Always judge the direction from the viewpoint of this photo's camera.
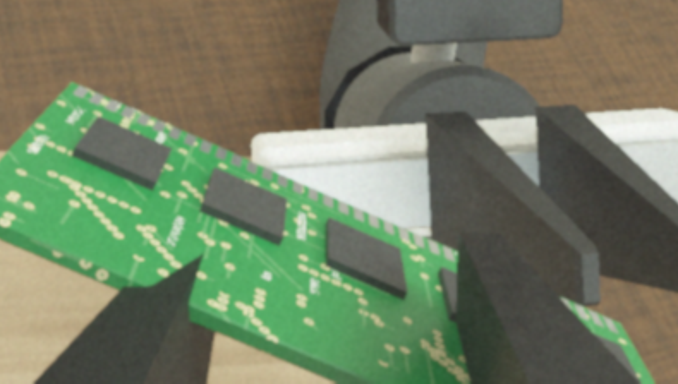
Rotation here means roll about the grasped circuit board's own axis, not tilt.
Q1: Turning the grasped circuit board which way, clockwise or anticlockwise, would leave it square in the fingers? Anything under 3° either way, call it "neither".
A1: Anticlockwise
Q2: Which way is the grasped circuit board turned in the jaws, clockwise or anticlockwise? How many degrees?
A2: Clockwise, 25°
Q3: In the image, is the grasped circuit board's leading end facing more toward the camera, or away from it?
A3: Away
